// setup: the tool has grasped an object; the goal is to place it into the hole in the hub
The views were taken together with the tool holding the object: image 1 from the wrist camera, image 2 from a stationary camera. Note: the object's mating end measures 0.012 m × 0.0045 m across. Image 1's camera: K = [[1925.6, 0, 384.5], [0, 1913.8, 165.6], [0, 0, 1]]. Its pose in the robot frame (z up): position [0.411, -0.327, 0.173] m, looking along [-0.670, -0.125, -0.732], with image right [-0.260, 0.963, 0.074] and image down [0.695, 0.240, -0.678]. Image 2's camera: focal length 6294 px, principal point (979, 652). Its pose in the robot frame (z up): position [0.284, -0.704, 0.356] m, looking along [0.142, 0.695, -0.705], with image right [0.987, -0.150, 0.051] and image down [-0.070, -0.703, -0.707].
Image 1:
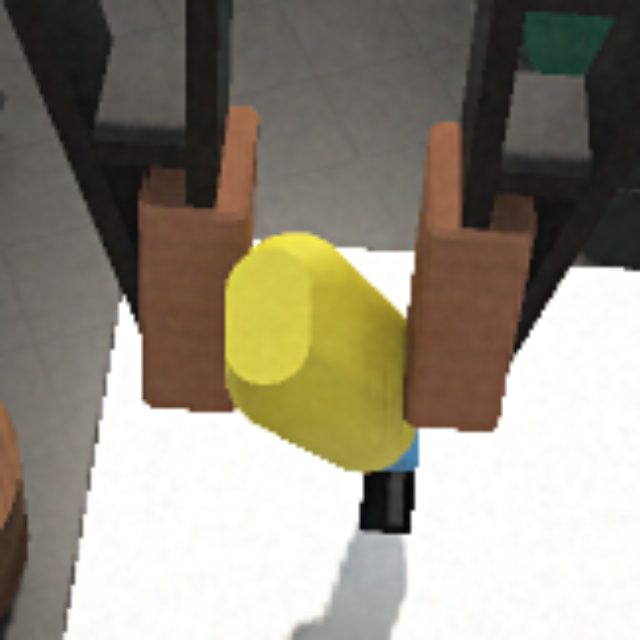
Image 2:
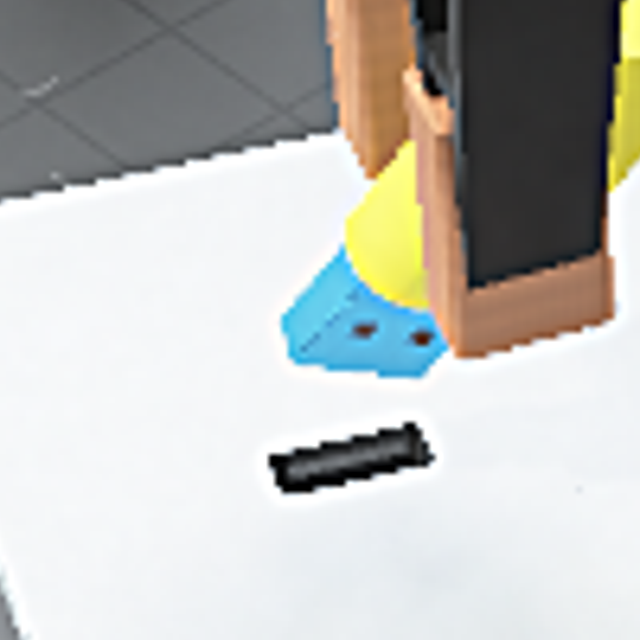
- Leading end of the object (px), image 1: (394, 407)
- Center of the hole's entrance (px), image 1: (388, 477)
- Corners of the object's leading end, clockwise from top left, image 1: (371, 344), (418, 342), (418, 470), (370, 472)
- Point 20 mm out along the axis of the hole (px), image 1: (405, 353)
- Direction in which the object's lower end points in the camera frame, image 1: [0.22, 0.27, 0.94]
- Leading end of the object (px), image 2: (349, 351)
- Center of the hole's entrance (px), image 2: (350, 459)
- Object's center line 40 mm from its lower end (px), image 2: (618, 45)
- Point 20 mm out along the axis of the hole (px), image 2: (345, 268)
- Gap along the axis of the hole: 12 mm
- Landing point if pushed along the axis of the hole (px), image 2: (352, 462)
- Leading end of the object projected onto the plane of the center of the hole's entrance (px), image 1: (385, 477)
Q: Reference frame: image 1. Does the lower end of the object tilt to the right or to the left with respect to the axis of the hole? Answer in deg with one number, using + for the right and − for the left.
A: 13
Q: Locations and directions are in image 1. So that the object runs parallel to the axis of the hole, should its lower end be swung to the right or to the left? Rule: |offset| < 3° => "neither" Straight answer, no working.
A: Left
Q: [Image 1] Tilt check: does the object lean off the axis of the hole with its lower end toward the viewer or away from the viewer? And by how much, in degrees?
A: Away, 29°
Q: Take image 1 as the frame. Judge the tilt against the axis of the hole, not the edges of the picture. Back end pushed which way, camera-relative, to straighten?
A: Away from the camera.
